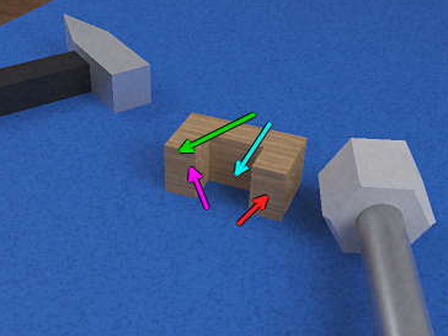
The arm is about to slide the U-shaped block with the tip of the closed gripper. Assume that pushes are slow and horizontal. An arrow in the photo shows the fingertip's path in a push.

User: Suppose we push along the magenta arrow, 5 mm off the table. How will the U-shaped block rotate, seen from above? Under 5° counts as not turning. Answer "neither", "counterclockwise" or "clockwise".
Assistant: clockwise
